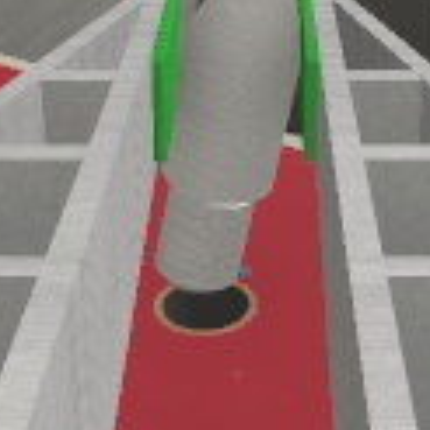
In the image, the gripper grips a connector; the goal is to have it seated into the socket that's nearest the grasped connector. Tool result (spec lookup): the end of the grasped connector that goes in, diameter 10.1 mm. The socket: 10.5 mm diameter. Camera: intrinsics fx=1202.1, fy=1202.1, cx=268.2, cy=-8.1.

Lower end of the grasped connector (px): (194,276)
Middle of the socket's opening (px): (205,304)
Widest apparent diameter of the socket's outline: 88 px
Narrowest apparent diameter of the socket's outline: 50 px
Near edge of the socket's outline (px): (206,330)
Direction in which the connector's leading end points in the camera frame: [-0.21, 0.93, 0.31]
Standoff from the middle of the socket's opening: 2.2 mm
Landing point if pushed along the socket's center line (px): (194,293)

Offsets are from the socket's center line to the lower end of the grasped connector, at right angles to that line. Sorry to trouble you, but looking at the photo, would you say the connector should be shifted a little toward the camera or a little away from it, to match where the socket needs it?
toward

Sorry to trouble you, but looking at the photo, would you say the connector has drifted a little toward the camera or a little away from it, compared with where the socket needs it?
away

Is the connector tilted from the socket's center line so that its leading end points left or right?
Left

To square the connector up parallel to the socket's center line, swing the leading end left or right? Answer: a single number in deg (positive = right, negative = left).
+12
